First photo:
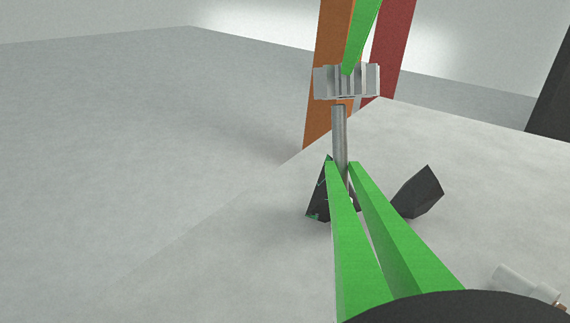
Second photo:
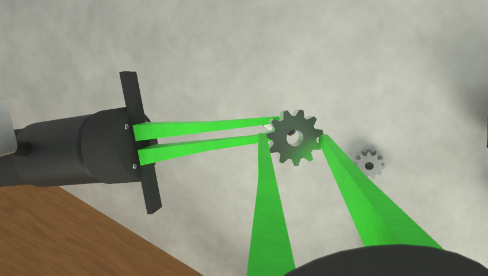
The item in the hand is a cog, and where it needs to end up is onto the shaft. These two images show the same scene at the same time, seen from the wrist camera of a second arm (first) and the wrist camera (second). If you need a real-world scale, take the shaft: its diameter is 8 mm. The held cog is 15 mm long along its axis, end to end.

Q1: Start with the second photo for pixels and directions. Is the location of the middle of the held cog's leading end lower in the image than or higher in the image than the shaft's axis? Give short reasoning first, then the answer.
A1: Leading end at (290, 135), shaft at (290, 129)
Gap along the axis ≈ 3.4 mm
Pushed straight on, it lands at (289, 135)
Its miss has a component of 5.9 px down in the image
Scale that way ≈ 1.51 px/mm
Offset = 5.9 / 1.51 = 3.9 mm
=> lower
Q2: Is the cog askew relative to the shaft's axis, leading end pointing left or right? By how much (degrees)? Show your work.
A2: Leading end at (290, 135)
10 mm back along its center line: (293, 137)
If it were straight, that would be at (293, 137)
The difference has a component of 0.5 px left
At about 1.6 px/mm, that's 0.5 / 1.6 = 0.3 mm
Its back end leans asin(0.3 / 10) = 2° that way, so its leading end points right
=> right, 2°
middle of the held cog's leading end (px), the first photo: (346, 97)
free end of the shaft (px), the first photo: (338, 104)
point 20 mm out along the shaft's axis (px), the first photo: (337, 65)
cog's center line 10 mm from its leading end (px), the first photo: (345, 77)
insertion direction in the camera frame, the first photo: [0.04, 1.00, 0.07]
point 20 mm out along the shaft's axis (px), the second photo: (297, 131)
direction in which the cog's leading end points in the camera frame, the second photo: [-0.01, -0.08, 1.00]
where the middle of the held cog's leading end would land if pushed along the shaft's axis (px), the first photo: (346, 103)
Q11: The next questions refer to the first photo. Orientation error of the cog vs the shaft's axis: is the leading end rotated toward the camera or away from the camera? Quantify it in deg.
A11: away, 2°
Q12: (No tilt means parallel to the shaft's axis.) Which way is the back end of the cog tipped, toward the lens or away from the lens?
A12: Toward the lens
